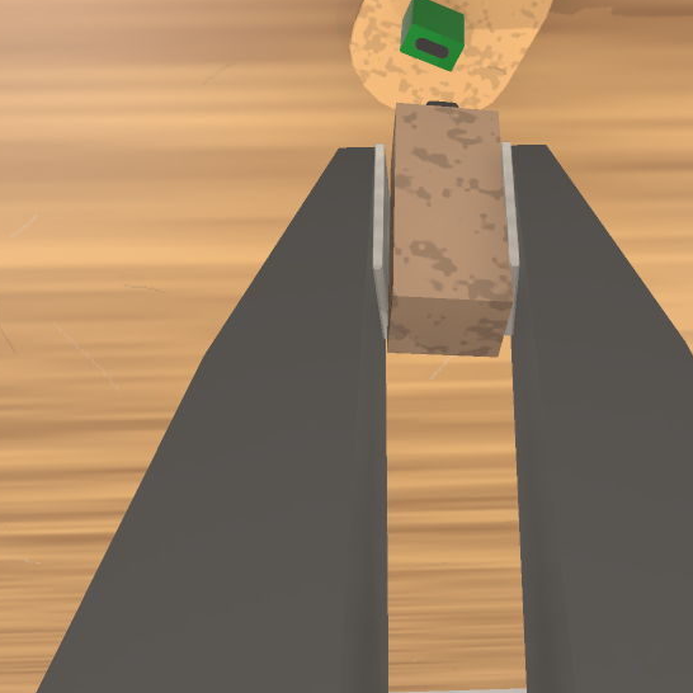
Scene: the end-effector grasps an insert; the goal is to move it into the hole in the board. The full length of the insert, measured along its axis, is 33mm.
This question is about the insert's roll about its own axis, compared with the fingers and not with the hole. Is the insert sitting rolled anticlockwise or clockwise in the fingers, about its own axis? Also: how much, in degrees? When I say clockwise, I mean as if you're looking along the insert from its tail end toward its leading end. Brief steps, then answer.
Across its leading end, its midline runs from (425, 104) to (458, 107)
Square in the fingers, that would run from (425, 106) to (458, 105)
So it's rolled about 7° clockwise
Final answer: 7° clockwise
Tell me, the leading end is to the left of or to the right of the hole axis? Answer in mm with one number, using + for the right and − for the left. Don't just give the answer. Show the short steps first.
Leading end at (442, 106), hole at (432, 48)
Gap along the axis ≈ 5.1 mm
Pushed straight in, it lands at (442, 80)
Its miss has a component of 11.8 px to the right
Scale that way ≈ 8.26 px/mm
Offset = 11.8 / 8.26 = 1.4 mm
Final answer: +1.4
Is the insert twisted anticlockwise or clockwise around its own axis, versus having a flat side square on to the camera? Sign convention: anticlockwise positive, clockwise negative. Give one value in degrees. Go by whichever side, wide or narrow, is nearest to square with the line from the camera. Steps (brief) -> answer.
Across its leading end, its midline runs from (425, 104) to (458, 107)
Square to the camera, that would run from (425, 106) to (458, 105)
So it's rolled about 7° clockwise
Final answer: -7
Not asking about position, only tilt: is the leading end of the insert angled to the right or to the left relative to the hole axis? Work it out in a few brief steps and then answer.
Leading end at (442, 106)
30 mm back along its center line: (447, 306)
If it were straight, that would be at (437, 290)
The difference has a component of 11.0 px to the right
At about 10.04 px/mm, that's 11.0 / 10.04 = 1.1 mm
Its tail end leans asin(1.1 / 30) = 2° that way, so its leading end points to the left
Final answer: Left
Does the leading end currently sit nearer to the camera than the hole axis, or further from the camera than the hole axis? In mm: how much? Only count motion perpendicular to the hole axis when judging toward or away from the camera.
4.5 mm further
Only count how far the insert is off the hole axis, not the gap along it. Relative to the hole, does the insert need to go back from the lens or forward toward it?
Forward toward the lens, 4.5 mm.
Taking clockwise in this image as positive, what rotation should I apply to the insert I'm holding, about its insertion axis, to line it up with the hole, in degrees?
+17°
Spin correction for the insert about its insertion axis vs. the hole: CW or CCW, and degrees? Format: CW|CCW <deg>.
CW 17
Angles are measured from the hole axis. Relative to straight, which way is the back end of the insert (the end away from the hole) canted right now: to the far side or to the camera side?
Far side
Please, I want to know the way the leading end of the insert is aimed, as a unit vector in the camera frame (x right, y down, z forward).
[-0.06, -0.81, 0.59]
